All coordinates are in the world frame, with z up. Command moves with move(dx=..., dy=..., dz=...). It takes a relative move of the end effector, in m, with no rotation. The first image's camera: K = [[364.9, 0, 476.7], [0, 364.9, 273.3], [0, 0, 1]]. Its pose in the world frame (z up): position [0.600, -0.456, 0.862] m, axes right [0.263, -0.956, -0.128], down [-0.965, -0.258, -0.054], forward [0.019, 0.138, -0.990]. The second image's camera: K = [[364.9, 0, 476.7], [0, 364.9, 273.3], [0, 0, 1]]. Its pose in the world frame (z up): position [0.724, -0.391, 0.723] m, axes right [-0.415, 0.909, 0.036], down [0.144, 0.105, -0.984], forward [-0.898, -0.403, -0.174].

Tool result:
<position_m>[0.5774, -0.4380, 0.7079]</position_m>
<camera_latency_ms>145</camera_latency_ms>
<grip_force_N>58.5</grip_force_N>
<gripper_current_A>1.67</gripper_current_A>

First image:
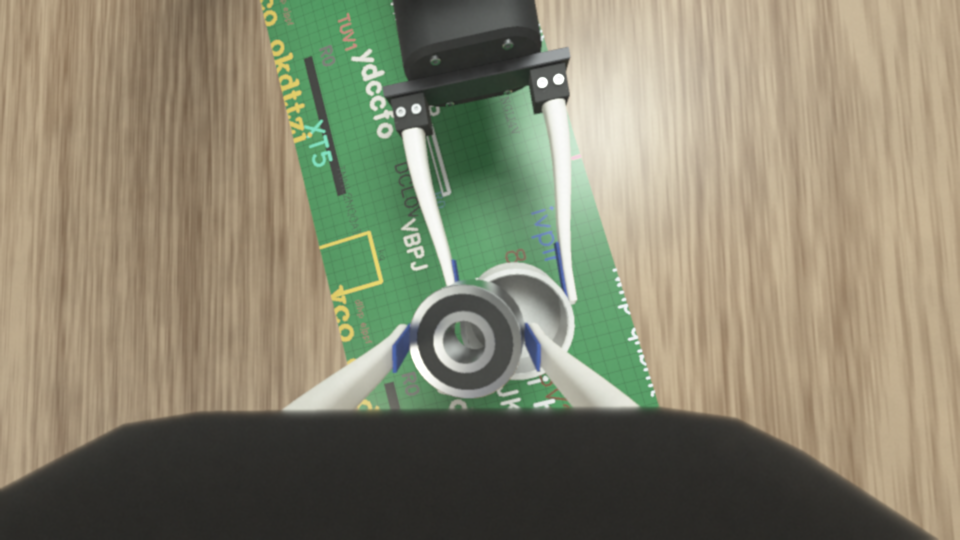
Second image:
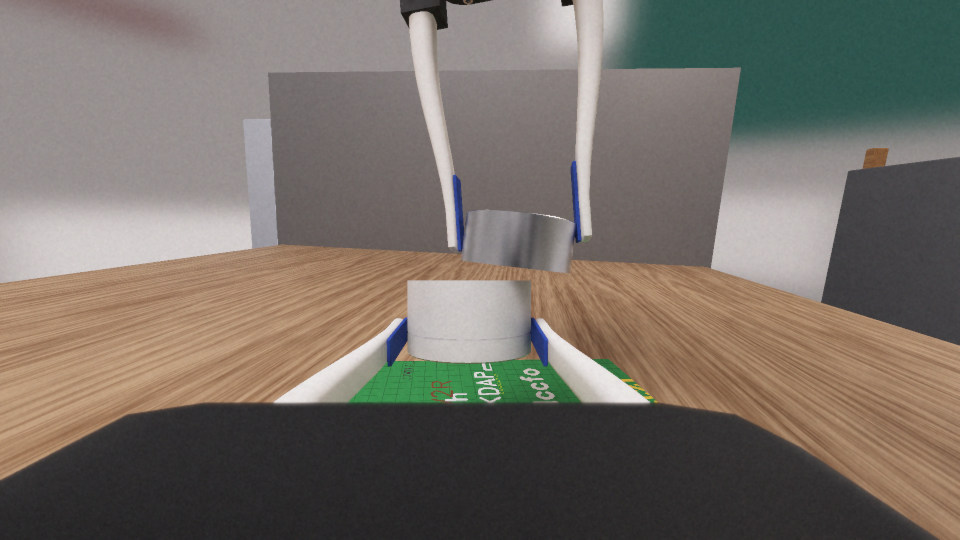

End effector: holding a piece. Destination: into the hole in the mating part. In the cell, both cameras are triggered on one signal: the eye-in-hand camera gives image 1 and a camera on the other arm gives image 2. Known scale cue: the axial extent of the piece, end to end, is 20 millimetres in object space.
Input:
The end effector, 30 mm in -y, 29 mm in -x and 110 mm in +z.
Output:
move(dx=-0.0290, dy=-0.0300, dz=0.1100)
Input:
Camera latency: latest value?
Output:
145 ms
